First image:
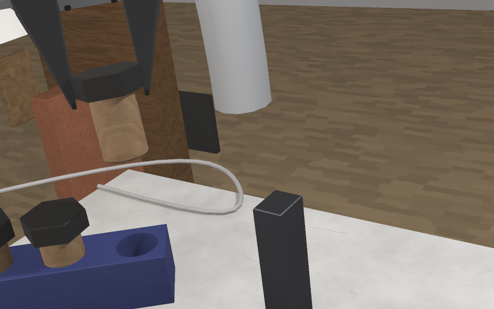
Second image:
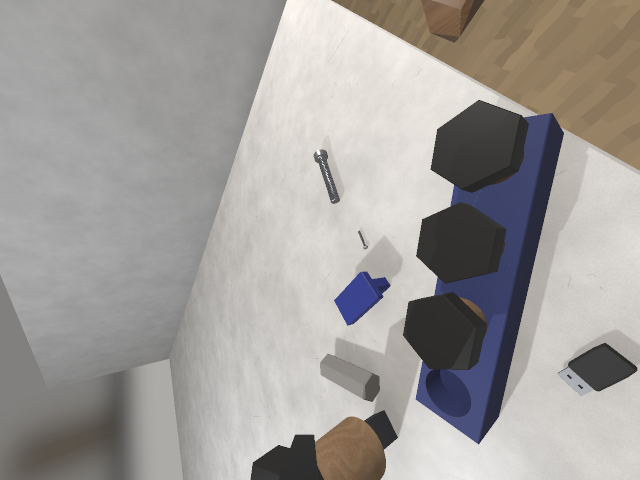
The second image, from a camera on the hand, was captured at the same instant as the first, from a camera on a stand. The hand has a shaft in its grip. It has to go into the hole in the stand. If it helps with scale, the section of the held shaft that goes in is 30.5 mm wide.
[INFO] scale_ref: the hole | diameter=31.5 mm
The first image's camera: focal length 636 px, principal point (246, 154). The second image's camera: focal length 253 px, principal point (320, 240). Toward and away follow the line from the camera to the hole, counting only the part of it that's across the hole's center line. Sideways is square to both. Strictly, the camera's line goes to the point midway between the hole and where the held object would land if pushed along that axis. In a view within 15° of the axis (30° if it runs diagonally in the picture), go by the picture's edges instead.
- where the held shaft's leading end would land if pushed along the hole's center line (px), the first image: (147, 250)
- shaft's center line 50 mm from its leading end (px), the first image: (108, 84)
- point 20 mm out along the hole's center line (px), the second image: (433, 403)
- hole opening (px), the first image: (136, 244)
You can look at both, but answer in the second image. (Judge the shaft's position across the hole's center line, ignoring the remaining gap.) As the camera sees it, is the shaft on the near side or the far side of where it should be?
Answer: the far side
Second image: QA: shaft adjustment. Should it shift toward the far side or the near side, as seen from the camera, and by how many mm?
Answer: Near side, 12.3 mm
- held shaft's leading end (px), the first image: (126, 156)
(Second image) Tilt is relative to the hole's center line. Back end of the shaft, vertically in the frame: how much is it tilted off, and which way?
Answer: 5°, down
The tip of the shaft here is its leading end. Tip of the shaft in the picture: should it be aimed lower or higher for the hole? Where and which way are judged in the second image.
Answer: lower
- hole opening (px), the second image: (446, 392)
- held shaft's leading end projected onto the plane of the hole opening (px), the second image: (430, 393)
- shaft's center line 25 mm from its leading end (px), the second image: (333, 474)
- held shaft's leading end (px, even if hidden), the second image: (362, 445)
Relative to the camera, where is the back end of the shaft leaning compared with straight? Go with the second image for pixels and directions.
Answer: Toward the camera
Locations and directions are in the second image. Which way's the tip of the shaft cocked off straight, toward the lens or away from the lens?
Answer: Away
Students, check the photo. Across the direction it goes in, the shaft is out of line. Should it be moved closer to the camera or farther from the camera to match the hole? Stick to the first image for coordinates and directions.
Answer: Farther
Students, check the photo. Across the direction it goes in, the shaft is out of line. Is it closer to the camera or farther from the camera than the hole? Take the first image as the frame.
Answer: Closer
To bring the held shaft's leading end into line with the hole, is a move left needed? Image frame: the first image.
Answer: yes
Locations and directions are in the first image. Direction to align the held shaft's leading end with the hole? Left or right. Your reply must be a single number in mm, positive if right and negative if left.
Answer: -6.4
